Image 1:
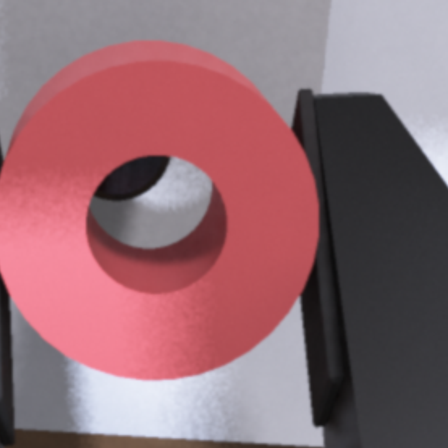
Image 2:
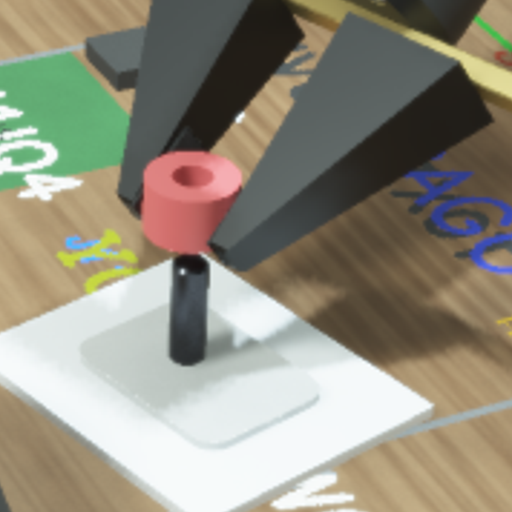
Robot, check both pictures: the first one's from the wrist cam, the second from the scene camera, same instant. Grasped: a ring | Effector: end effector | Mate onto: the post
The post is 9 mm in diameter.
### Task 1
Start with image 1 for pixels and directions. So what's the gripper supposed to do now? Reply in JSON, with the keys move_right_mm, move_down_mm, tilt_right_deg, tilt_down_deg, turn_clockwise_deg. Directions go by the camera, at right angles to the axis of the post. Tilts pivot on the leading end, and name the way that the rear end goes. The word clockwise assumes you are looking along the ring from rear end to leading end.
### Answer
{"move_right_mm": -2.3, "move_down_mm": -1.8, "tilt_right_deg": 0, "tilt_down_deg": 0, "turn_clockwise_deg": 0}
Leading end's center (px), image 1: (148, 186)
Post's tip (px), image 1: (116, 147)
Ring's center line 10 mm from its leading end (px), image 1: (154, 213)
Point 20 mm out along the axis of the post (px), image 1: (121, 195)
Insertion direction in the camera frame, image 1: [-0.05, -0.28, 0.96]
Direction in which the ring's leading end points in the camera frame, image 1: [-0.05, -0.28, 0.96]
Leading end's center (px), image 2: (190, 228)
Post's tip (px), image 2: (191, 262)
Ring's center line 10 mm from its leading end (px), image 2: (192, 191)
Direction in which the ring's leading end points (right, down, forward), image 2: [-0.04, 0.80, 0.60]
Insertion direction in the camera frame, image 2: [-0.04, 0.80, 0.60]
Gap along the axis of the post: 7.3 mm
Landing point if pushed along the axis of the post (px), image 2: (189, 255)
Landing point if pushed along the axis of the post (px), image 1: (145, 169)
